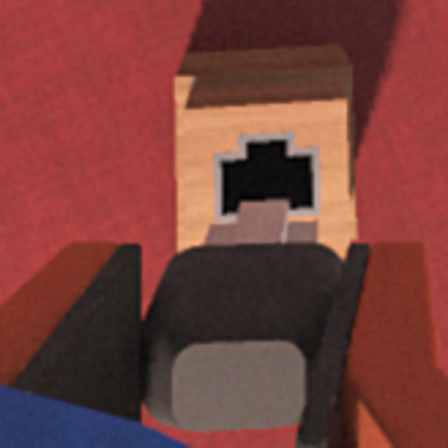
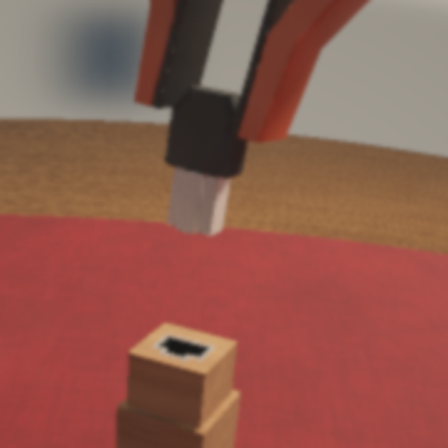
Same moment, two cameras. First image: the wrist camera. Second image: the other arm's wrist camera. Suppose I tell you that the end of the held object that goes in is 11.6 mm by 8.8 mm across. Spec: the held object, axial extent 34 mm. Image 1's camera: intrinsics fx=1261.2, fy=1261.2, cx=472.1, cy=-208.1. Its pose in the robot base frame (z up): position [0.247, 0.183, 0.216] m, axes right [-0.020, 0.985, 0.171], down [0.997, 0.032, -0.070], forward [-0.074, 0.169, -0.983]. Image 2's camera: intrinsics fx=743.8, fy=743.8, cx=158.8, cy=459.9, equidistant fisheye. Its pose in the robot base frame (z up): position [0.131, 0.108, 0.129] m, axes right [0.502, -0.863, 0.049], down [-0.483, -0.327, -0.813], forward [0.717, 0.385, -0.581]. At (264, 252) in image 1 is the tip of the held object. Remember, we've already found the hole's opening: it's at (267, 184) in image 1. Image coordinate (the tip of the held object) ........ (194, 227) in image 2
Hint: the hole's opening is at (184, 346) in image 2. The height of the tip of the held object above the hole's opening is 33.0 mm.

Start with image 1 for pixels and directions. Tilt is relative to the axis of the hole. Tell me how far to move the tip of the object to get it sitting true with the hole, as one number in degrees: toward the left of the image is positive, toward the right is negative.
4°
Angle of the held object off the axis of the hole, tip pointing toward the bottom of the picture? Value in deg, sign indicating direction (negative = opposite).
-1
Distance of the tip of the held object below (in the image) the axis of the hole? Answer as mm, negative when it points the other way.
-0.4
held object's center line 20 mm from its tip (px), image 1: (251, 321)
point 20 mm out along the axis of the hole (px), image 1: (269, 224)
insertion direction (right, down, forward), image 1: [-0.17, 0.07, 0.98]
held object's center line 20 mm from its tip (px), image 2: (206, 148)
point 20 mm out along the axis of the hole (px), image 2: (189, 275)
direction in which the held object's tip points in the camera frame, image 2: [-0.12, 0.80, 0.59]
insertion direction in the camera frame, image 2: [-0.05, 0.81, 0.58]
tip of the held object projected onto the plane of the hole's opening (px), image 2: (185, 348)
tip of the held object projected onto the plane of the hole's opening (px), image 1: (262, 181)
